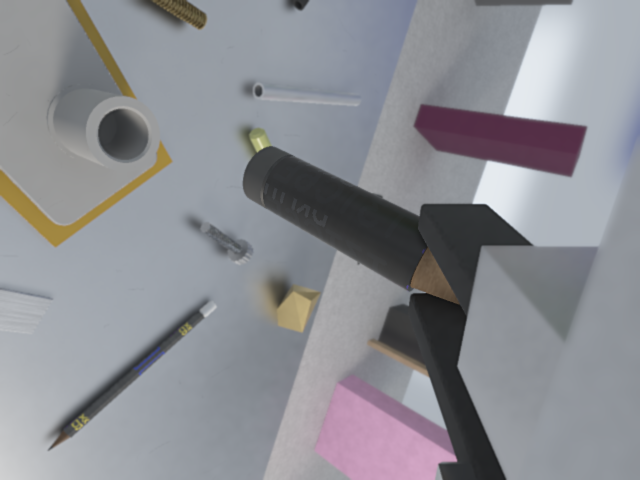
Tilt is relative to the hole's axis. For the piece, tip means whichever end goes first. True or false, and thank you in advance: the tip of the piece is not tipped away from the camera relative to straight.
True
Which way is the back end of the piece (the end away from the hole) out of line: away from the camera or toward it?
Away from the camera
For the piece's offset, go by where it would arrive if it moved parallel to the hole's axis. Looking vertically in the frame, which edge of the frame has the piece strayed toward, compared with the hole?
The top edge
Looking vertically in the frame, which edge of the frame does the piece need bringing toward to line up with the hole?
The bottom edge
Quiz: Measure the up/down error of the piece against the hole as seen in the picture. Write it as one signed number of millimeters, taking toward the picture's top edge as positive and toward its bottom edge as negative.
+2 mm
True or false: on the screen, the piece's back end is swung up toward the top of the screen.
False
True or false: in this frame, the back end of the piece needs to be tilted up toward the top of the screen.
True
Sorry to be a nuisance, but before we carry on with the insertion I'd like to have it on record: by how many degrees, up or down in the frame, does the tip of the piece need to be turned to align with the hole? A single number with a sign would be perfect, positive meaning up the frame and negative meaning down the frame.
-9°
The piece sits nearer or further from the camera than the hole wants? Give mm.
Nearer, 4 mm.
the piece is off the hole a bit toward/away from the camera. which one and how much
toward, 4 mm
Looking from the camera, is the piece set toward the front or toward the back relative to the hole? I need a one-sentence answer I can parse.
It is set toward the front.
